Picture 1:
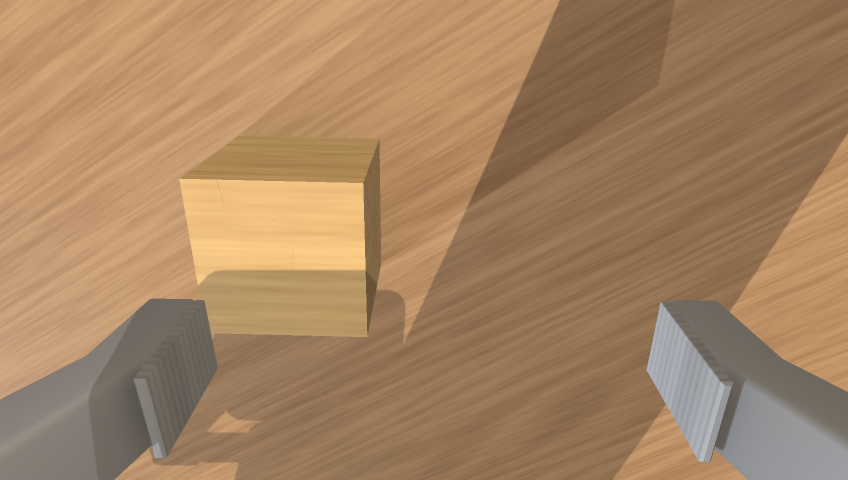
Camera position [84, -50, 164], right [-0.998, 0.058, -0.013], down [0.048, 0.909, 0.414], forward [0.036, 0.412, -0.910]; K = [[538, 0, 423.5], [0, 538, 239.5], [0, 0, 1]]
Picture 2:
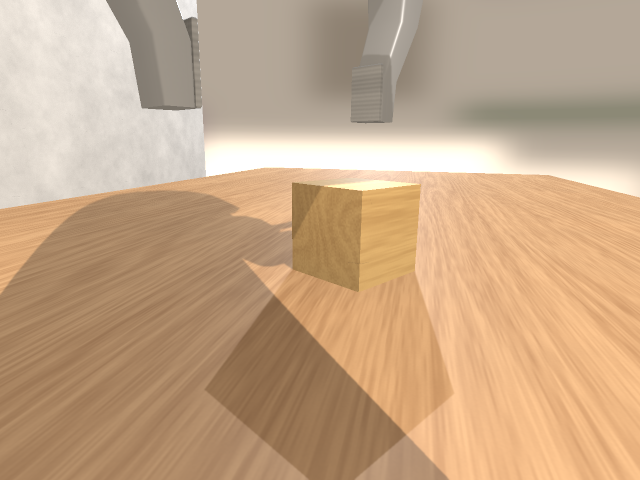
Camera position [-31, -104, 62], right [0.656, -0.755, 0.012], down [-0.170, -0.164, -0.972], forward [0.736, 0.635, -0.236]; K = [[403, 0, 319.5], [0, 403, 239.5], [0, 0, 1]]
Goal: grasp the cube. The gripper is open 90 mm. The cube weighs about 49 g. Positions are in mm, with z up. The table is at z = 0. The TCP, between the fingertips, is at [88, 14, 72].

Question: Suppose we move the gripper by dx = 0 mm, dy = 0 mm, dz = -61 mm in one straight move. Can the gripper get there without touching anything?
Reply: No

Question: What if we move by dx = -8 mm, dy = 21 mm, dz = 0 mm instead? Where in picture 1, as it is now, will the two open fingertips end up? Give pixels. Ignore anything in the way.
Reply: [270, 412] and [680, 415]

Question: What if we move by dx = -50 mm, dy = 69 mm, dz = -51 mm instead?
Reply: [457, 413] and [723, 415]

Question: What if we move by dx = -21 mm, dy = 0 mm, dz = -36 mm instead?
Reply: [340, 253] and [682, 254]

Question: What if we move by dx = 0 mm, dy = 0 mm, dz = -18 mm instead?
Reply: [241, 290] and [623, 291]
